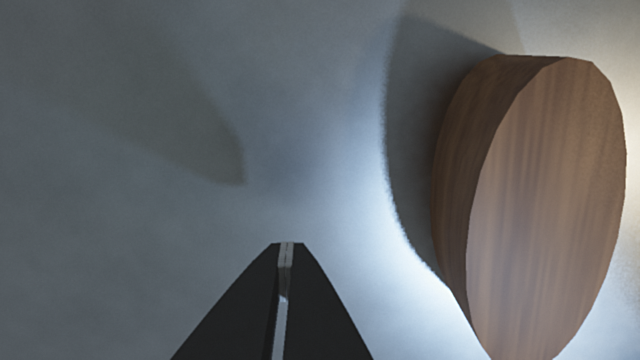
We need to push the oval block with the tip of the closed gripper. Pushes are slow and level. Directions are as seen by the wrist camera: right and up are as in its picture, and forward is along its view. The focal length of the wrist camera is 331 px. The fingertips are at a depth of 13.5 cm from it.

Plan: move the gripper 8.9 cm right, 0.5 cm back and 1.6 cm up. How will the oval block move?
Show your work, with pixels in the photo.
The push goes from (288, 258) to (511, 219).
In the photo, it goes mostly right.
The center of mass is at (510, 220). Projected to the push's height, it's at (530, 238).
The push's line passes above the center of mass.
Pushing right, above the center of mass, turns it clockwise.
Answer: It slides, and turns clockwise by about 10° (seen from above).

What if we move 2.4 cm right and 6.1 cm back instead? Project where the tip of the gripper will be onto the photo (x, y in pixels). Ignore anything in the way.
(368, 322)

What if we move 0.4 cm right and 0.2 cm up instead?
(298, 253)
